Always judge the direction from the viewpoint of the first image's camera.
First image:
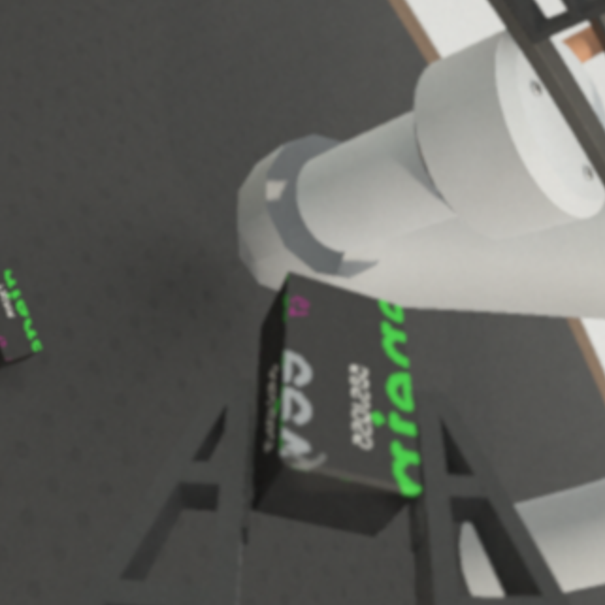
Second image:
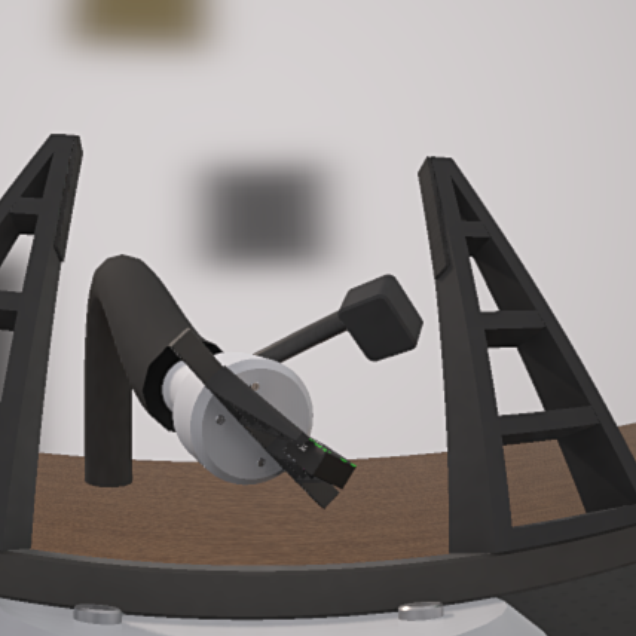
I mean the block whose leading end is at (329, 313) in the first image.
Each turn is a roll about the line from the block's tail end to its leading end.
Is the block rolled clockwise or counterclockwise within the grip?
clockwise
